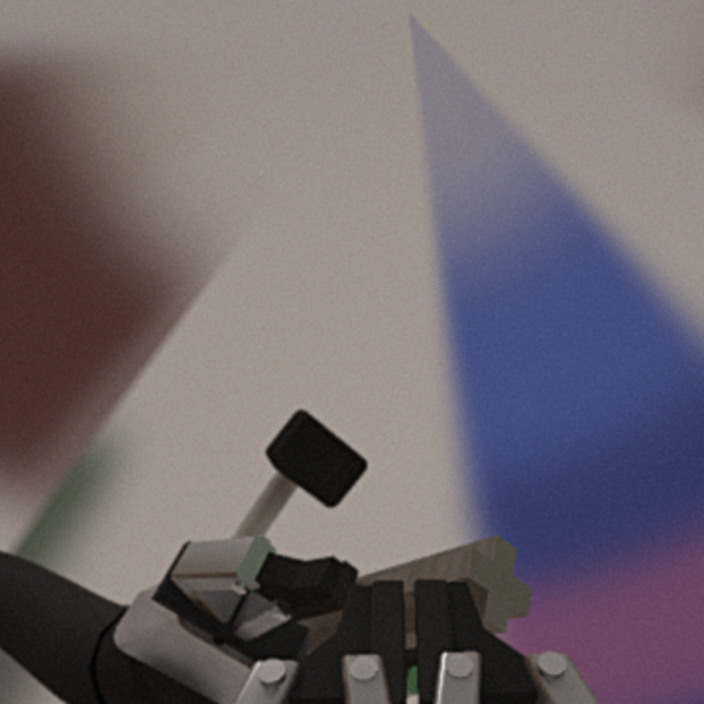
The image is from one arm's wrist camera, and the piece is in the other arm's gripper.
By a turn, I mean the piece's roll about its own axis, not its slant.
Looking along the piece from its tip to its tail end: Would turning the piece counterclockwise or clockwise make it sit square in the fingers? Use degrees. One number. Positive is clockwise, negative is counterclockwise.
7
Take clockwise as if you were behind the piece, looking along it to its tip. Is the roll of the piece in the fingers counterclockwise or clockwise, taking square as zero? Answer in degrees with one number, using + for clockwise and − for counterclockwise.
7
